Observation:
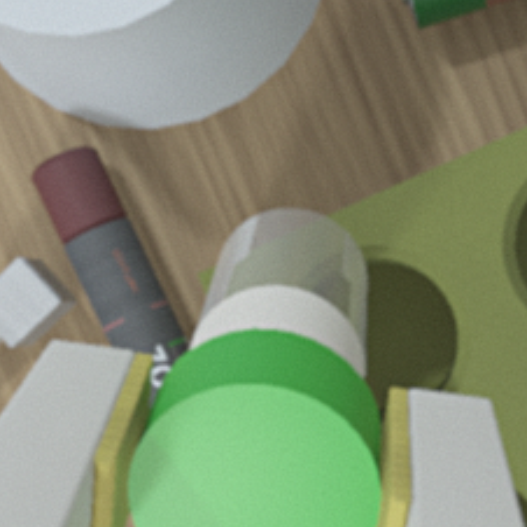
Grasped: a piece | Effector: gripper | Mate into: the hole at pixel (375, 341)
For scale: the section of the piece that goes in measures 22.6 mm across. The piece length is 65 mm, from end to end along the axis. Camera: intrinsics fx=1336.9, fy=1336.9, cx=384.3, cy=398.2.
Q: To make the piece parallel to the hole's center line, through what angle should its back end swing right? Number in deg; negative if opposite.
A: -3
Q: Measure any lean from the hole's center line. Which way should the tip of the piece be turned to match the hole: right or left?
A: Right
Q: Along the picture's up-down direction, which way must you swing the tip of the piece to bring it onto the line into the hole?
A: Downward
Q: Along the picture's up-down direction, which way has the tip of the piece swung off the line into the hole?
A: Upward
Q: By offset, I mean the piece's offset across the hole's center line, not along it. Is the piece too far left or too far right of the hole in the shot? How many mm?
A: Left, 12.1 mm
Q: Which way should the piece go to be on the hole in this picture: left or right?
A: right
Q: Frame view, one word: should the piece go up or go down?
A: down
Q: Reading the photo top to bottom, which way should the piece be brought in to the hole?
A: Toward the bottom
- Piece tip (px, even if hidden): (292, 277)
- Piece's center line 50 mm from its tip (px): (266, 431)
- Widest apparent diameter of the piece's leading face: 135 px
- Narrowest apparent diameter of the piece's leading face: 125 px
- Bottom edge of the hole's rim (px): (375, 423)
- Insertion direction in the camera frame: [0.05, -0.07, 1.00]
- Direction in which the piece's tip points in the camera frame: [0.00, -0.44, 0.90]
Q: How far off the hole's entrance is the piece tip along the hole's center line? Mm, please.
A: Can't tell exactly when looking along the axis: about 1 to 23 mm. A look from the side would settle it.
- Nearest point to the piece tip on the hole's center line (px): (372, 342)
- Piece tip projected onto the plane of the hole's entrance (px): (299, 278)
